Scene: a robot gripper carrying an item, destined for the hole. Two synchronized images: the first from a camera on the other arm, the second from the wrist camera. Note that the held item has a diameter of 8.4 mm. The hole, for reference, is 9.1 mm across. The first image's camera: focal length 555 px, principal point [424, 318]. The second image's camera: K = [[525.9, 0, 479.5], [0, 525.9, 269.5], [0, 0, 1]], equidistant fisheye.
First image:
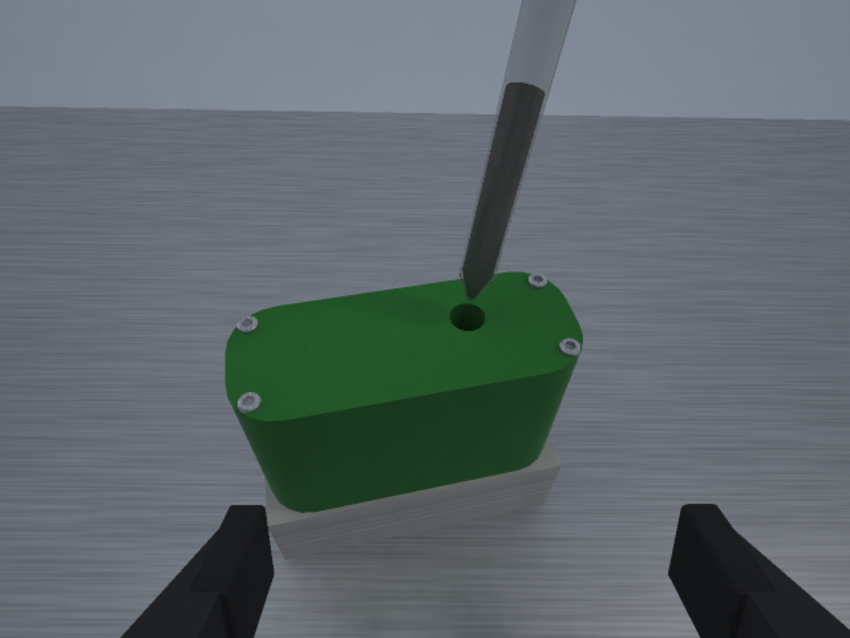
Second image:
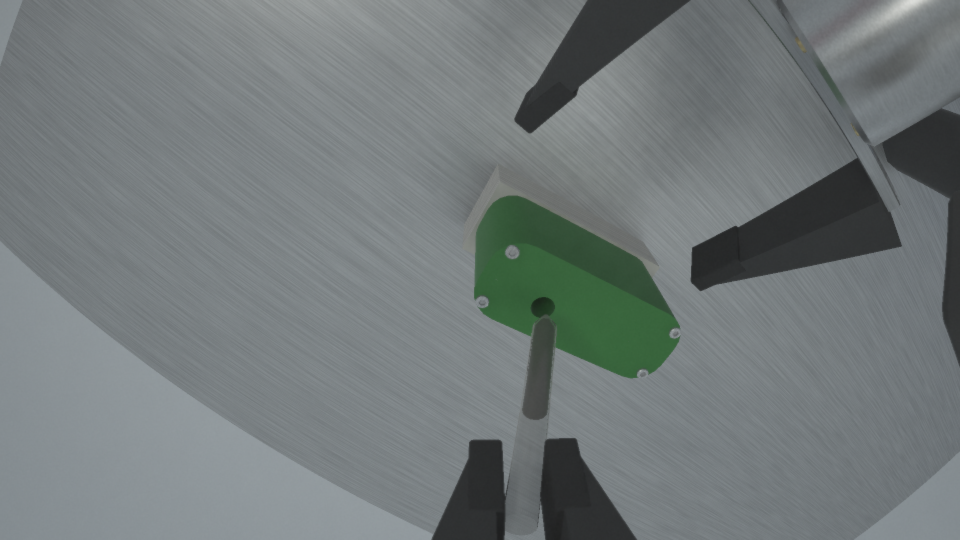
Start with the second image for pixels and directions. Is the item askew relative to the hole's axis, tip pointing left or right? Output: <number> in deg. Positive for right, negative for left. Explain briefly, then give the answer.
Tip at [546, 316]
50 mm back along its center line: [534, 410]
If it were straight, that would be at [563, 411]
The difference has a component of 28.4 px left
At about 3.58 px/mm, that's 28.4 / 3.58 = 7.9 mm
Its rear end leans asin(7.9 / 50) = 9° that way, so its tip points right
Answer: 9
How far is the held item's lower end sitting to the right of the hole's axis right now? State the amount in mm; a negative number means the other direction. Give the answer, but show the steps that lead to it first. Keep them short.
Tip at [546, 316], hole at [542, 307]
Gap along the axis ≈ 7.4 mm
Pushed straight in, it lands at [543, 306]
Its miss has a component of 1.3 px right
Scale that way ≈ 2.7 px/mm
Offset = 1.3 / 2.7 = 0.5 mm
Answer: 0.5
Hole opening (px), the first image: [467, 317]
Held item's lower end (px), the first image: [470, 299]
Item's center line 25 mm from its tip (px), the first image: [493, 210]
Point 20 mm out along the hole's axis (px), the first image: [474, 258]
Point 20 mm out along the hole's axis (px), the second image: [548, 338]
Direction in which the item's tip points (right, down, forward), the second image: [0.17, -0.45, 0.88]
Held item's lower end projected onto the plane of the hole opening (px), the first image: [468, 319]
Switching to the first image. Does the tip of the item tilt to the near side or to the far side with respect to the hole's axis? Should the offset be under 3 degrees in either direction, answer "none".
Near side
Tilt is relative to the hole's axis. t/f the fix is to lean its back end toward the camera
true
